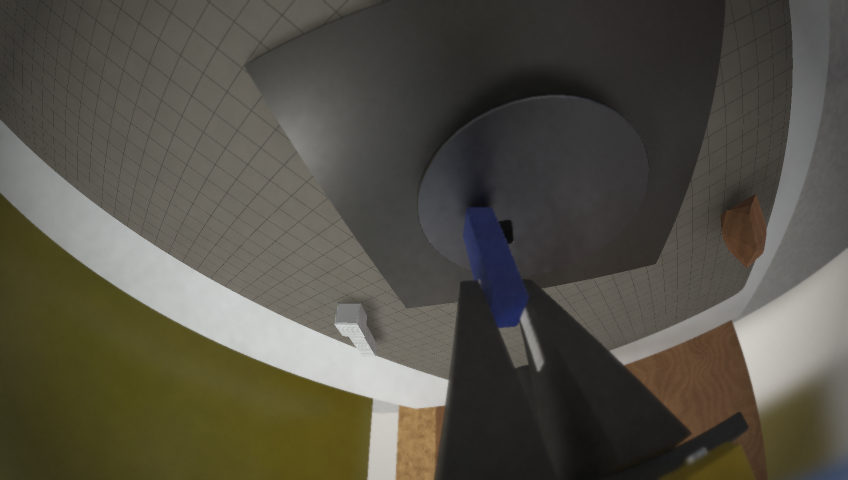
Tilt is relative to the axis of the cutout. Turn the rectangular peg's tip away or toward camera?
toward
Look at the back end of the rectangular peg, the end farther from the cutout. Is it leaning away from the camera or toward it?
Toward it
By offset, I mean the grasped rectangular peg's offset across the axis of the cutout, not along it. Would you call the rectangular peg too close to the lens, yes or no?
Yes
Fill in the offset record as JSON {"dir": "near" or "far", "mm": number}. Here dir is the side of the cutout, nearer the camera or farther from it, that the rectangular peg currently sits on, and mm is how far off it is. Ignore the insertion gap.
{"dir": "near", "mm": 12.7}
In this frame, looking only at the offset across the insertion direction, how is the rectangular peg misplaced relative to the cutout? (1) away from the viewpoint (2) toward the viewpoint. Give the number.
2
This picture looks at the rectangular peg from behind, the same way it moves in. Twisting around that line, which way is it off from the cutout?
Clockwise.
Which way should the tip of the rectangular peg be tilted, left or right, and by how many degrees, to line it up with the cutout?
Right, 7 degrees
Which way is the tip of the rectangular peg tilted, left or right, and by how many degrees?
Left, 7 degrees
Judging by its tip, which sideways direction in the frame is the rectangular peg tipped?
Left
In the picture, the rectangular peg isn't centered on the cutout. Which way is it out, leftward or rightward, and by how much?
Leftward, 7.9 mm
